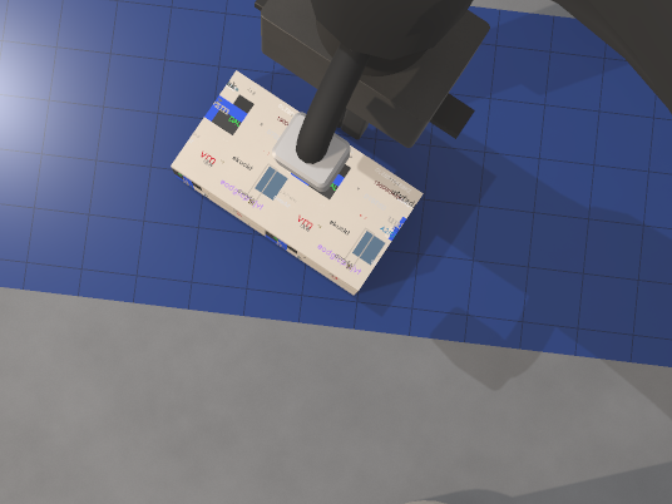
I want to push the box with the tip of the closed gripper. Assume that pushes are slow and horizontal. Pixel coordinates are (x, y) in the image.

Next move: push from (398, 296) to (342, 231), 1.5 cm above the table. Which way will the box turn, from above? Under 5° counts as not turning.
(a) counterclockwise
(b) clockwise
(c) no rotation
c
